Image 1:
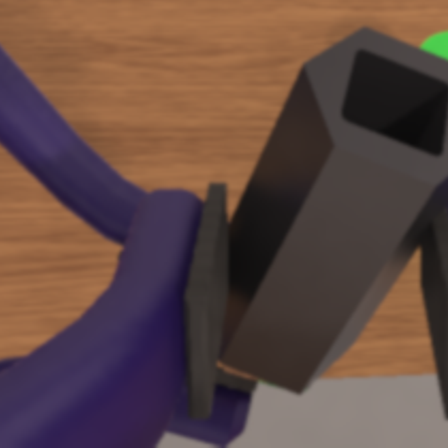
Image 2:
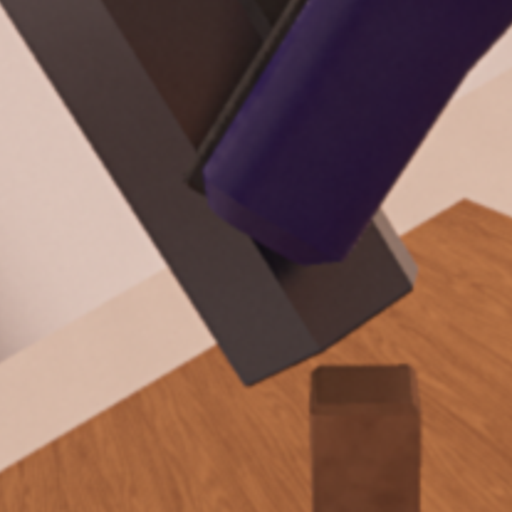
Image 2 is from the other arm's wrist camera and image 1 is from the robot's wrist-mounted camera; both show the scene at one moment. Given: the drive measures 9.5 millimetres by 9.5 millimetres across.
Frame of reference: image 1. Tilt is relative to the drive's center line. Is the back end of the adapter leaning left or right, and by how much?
Right, 19°

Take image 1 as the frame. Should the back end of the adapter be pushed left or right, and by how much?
Left, 19°

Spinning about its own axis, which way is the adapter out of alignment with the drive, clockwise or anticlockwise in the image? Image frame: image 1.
It's out clockwise.

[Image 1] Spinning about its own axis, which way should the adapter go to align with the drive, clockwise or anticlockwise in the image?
It should go anticlockwise.

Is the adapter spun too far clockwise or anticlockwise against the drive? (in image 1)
clockwise

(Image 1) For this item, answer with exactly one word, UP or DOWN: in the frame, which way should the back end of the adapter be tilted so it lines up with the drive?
DOWN

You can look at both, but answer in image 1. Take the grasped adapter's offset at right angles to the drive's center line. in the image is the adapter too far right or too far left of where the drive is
too far right

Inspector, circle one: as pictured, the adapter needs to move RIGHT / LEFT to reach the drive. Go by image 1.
Left

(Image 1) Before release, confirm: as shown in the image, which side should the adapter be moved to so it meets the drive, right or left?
Left

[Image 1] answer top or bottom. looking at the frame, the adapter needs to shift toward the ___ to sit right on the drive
bottom
